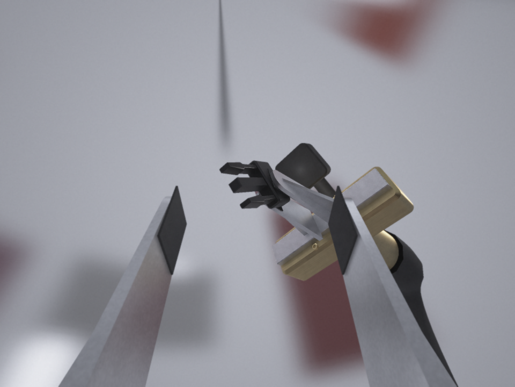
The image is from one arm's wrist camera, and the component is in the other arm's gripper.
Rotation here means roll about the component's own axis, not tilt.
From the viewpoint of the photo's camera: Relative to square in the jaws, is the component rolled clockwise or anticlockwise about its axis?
clockwise
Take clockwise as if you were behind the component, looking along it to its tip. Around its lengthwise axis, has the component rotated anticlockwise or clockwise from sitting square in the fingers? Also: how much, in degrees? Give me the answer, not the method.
4° anticlockwise
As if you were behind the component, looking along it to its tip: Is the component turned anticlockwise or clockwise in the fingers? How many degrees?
4° anticlockwise
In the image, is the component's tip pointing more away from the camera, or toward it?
toward
